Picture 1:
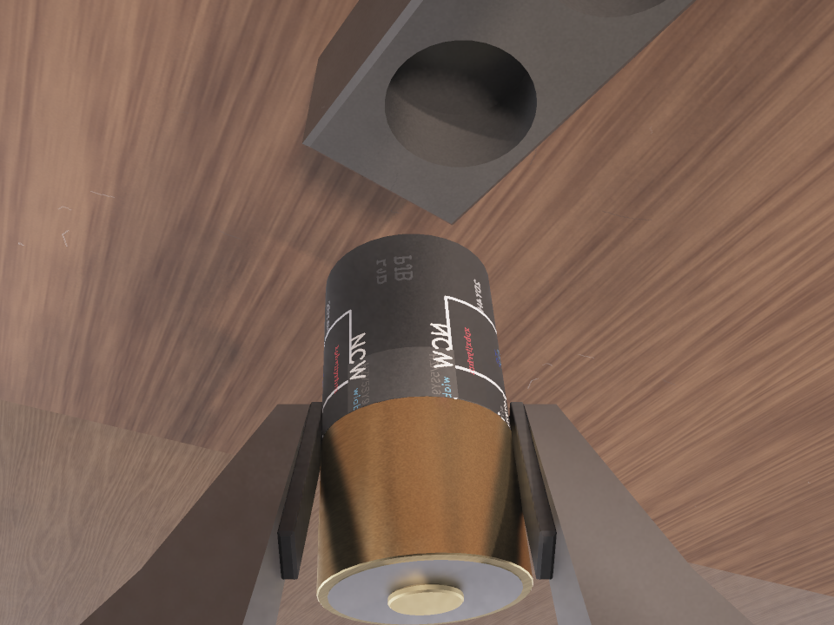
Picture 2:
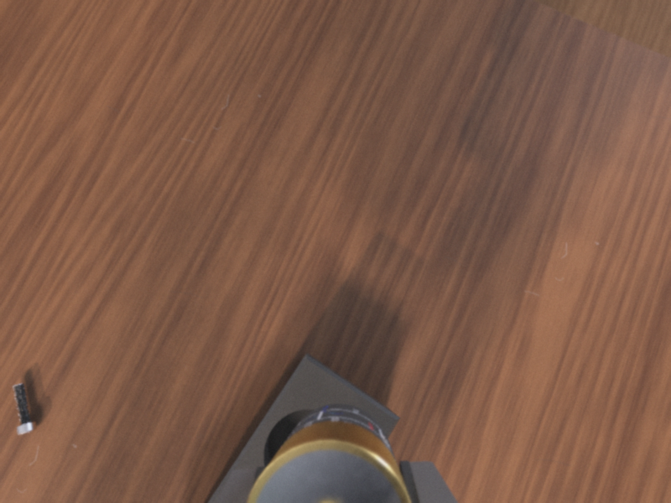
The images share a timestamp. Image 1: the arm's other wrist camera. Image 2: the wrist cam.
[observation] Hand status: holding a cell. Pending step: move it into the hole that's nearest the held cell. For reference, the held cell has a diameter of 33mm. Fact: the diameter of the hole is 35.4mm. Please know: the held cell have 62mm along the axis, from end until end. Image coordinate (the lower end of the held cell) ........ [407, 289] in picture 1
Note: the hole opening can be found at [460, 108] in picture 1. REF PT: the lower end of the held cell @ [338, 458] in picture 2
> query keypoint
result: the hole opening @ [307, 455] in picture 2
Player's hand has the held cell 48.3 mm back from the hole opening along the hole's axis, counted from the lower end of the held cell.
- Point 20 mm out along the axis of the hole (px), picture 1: [461, 165]
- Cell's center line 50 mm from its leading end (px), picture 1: [421, 526]
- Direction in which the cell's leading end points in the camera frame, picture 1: [-0.05, -0.78, 0.62]
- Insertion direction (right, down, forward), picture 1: [0.03, -0.78, 0.62]
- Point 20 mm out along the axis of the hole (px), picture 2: [306, 467]
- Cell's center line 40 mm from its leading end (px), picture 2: [333, 498]
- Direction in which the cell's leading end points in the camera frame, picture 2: [0.04, 0.19, 0.98]
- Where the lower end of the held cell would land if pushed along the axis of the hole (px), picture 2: [333, 431]
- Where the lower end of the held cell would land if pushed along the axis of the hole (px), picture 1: [414, 137]
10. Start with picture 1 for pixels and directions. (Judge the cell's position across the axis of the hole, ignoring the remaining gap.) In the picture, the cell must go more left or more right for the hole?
More right
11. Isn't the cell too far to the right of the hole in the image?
No
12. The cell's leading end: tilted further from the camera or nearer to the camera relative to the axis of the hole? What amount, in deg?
0.0 degrees
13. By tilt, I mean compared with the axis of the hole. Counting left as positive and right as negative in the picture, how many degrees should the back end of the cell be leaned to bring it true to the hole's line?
4.6°
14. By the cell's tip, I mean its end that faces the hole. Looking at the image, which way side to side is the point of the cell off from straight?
Left
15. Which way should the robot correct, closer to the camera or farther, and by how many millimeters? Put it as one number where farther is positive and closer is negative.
-8.4 mm
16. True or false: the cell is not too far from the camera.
False
